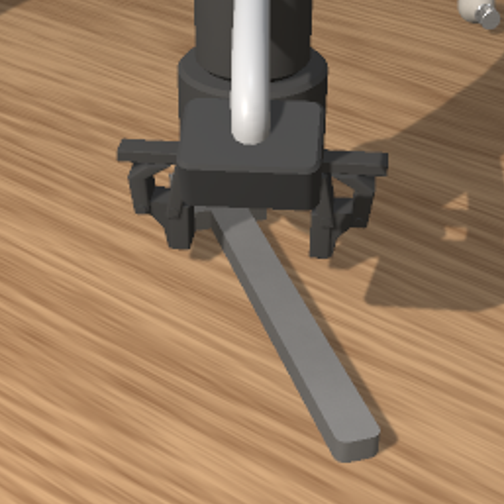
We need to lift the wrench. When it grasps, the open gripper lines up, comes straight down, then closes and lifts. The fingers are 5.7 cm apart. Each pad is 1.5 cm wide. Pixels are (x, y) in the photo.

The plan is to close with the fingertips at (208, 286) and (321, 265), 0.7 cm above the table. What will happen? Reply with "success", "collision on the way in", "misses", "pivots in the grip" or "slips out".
success
